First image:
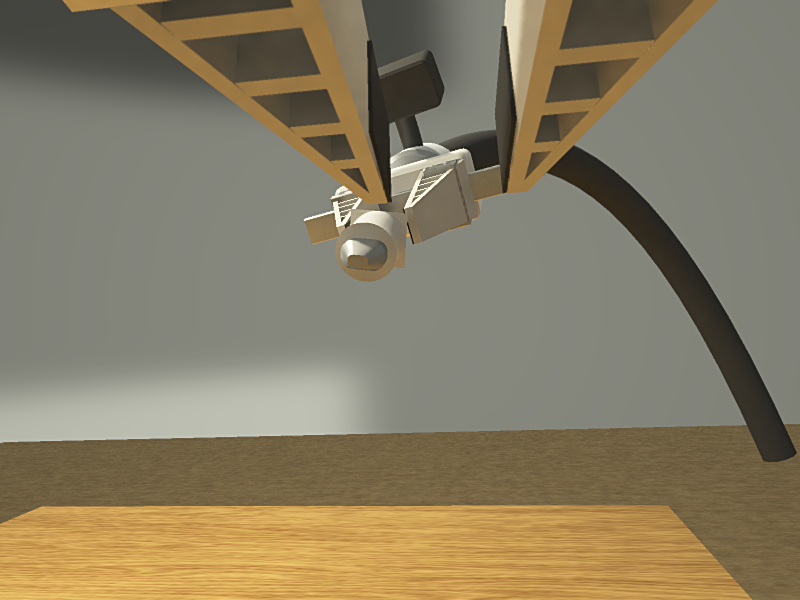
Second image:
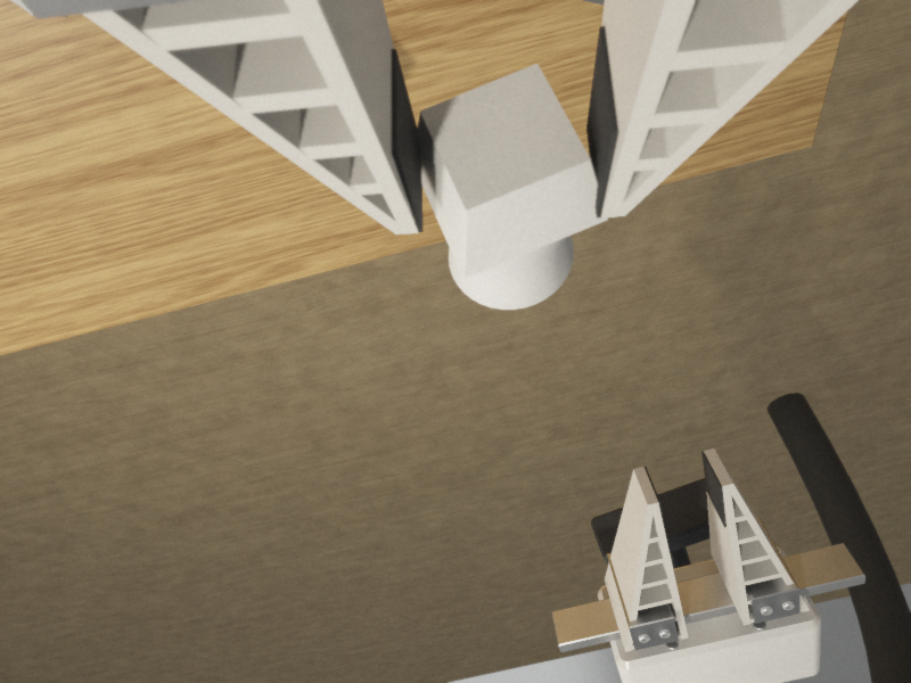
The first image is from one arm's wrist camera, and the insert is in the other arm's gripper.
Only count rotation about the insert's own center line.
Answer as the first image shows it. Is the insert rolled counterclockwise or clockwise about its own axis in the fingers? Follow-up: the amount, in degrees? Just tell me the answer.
Clockwise, 20°
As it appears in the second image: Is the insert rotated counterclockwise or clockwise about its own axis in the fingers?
Counterclockwise
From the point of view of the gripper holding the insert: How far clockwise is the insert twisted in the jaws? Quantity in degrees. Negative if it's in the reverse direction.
-20
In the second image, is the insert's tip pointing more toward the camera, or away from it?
Away
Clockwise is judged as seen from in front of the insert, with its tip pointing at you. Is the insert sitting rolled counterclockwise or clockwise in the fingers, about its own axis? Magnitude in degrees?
Clockwise, 20°
